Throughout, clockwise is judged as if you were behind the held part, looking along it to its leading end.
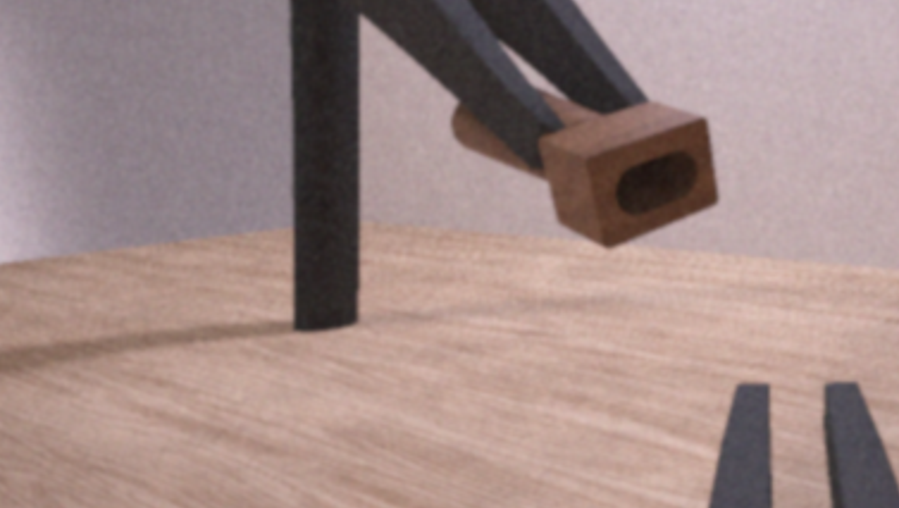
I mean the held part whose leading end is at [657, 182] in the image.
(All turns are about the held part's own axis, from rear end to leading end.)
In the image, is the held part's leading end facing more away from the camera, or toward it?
Toward

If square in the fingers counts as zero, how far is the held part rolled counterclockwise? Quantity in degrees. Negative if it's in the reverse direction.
-18.8

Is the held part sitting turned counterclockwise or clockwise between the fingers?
Clockwise
